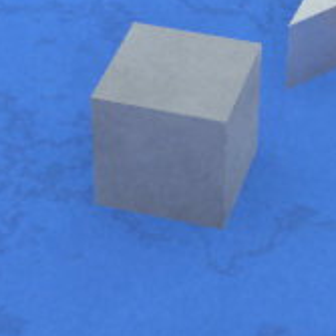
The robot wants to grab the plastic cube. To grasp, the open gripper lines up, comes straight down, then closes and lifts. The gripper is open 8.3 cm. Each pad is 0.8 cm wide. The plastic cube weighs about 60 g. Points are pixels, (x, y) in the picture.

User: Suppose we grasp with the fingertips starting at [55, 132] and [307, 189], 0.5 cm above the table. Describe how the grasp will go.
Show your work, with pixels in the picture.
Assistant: Way in: clear.
The fingers overlap it by 3.6 cm from their tips.
Width at the pads: 4.0 cm
Once gripped, the pads press on it head-on.
Weight: about 60 g
Center of mass: [177, 124], 0.2 cm horizontally from the middle of where it's gripped
The pads can hold that.
Answer: It's held firmly, and lifts cleanly.
